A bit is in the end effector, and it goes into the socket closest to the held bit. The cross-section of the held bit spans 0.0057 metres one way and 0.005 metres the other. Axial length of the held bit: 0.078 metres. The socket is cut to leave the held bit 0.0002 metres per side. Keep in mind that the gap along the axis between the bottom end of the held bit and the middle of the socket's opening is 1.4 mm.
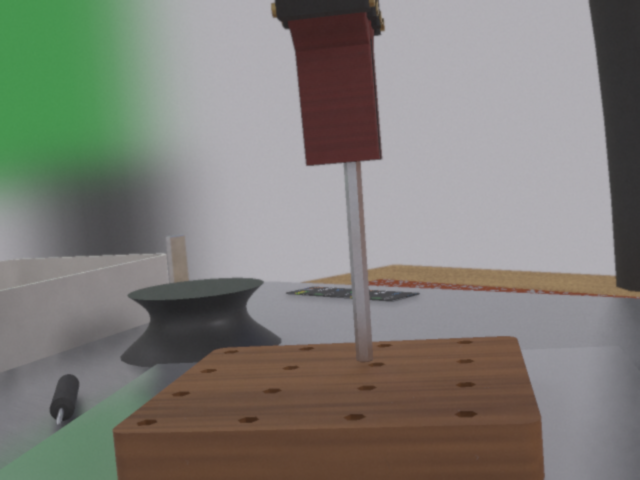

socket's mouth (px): x=376, y=364
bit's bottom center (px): x=364, y=360
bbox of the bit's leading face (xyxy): [356, 359, 372, 362]
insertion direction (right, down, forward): [0.08, 0.99, 0.08]
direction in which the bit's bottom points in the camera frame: [0.07, 1.00, 0.07]
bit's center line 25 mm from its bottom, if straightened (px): x=359, y=287
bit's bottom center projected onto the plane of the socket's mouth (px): x=365, y=365
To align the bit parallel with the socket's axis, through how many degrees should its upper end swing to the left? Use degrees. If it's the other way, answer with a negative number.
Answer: 1
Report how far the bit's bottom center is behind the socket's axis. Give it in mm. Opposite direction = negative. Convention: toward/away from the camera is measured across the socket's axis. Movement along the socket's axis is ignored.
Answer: 0.4
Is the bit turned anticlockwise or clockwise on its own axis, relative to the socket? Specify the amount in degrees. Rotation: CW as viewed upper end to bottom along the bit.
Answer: Can't tell exactly from this view: probably between 13° clockwise and 15° anticlockwise. I'd look again from closer, or from another side.
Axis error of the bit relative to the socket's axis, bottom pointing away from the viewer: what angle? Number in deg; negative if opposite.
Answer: -1
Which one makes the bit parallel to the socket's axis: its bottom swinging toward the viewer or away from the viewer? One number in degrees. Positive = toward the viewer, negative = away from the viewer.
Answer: -1
